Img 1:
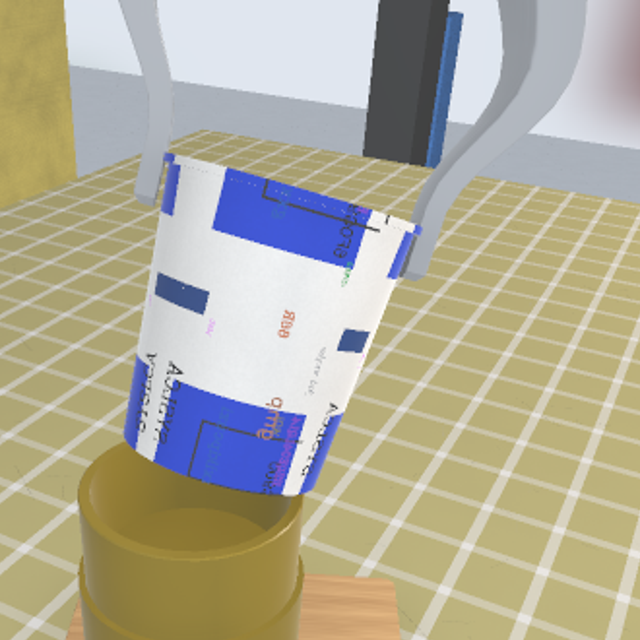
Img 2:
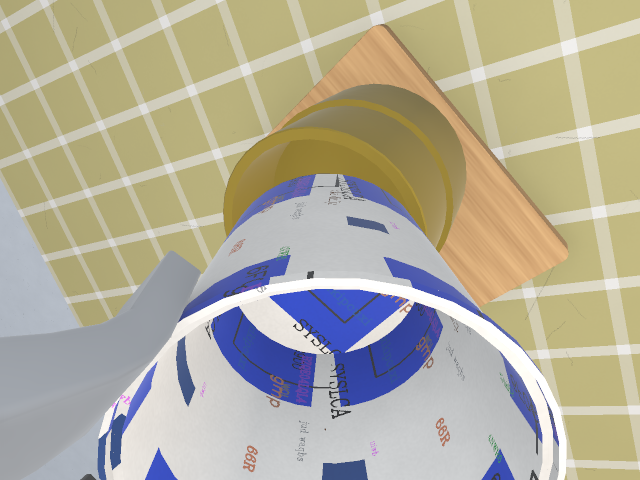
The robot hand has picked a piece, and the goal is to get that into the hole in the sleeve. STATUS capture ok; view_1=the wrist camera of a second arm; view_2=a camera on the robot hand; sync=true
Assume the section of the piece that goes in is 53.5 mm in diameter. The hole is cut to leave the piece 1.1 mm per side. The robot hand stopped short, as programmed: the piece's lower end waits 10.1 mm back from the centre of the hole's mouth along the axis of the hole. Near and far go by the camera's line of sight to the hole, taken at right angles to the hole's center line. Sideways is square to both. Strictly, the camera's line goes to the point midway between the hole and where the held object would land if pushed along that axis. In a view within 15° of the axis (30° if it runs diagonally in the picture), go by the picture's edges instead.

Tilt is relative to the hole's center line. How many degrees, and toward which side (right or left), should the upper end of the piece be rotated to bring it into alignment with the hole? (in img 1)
14.2° to the left
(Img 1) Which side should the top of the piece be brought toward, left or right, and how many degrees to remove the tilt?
Left, 14.2°
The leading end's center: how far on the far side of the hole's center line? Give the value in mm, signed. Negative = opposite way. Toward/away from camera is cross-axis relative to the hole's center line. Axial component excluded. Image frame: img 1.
0
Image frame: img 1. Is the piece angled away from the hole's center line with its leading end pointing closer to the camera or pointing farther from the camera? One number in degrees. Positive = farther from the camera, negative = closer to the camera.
-16.9
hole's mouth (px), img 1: (191, 486)
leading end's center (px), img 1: (220, 455)
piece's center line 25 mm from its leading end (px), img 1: (245, 367)
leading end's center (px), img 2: (325, 270)
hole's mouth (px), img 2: (318, 236)
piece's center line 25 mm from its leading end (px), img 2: (327, 319)
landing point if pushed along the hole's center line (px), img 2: (338, 254)
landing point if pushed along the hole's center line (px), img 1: (219, 485)
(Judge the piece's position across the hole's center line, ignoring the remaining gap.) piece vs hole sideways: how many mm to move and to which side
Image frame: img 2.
8 mm, left
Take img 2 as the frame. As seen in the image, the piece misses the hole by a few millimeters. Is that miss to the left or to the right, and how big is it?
To the right, 8 mm
